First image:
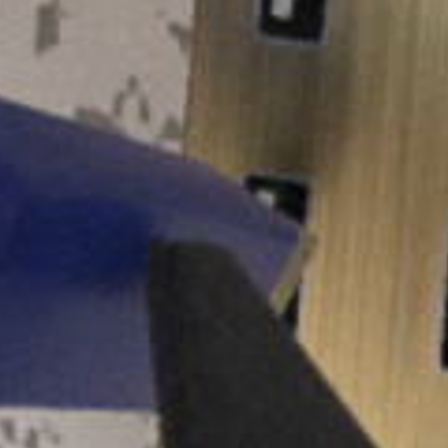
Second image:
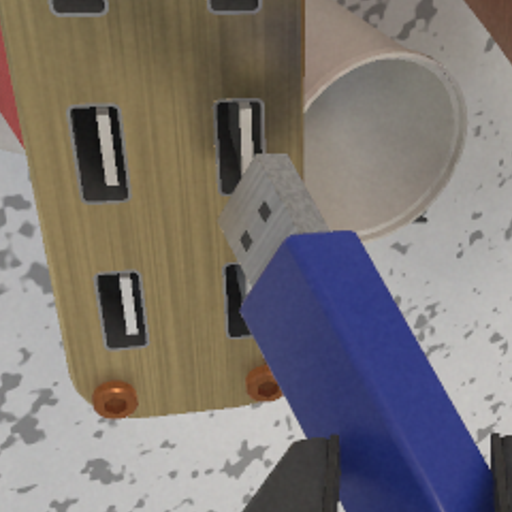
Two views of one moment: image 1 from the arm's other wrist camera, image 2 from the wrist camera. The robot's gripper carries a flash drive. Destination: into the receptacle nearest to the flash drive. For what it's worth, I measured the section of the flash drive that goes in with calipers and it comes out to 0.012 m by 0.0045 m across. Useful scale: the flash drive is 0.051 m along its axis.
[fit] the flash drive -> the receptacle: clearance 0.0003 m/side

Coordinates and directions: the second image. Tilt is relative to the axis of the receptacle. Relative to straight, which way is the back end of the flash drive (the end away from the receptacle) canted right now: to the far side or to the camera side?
Far side
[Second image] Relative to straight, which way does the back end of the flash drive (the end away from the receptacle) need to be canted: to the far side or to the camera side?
Camera side
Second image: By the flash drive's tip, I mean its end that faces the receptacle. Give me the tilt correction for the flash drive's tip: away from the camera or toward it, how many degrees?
Away from the camera, 23.5°
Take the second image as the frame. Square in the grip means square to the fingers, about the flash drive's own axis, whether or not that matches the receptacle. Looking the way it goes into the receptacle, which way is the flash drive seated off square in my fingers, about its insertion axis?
Clockwise
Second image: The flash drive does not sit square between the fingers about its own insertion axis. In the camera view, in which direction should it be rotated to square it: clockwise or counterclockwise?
Counterclockwise
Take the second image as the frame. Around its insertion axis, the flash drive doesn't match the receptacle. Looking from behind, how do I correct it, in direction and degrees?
Counter-clockwise by 20.6°
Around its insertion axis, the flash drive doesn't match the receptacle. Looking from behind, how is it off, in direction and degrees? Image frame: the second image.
Clockwise by 20.6°
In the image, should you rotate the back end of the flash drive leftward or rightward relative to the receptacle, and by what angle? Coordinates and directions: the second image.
Leftward, 12.1°
